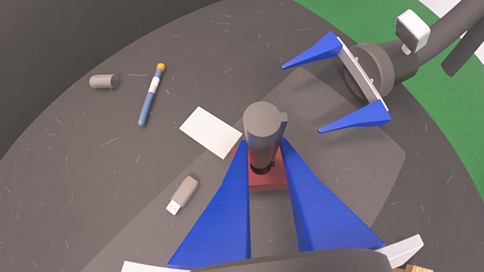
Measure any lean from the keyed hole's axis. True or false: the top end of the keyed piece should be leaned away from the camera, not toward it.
True
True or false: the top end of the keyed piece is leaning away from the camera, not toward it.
False
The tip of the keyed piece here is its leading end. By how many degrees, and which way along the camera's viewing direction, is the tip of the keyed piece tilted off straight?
6° away from the camera
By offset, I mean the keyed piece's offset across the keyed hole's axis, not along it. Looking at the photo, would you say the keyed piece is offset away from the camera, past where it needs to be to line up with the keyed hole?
Yes
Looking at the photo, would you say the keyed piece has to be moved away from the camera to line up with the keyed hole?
No
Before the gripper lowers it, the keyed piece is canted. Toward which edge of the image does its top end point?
Left
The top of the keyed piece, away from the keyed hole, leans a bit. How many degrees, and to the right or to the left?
2° to the left
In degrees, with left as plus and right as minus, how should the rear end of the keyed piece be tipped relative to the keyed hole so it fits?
-2°
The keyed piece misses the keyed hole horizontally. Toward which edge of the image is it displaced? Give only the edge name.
left
